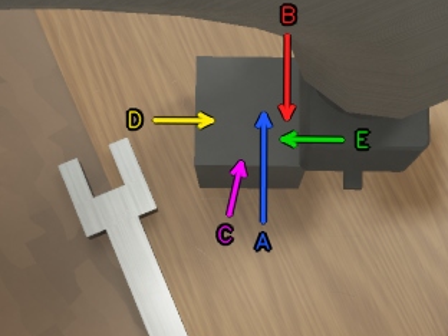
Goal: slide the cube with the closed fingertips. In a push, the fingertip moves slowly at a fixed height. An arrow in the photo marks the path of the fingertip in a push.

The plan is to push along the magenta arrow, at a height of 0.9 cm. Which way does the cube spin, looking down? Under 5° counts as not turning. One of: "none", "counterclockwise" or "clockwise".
none
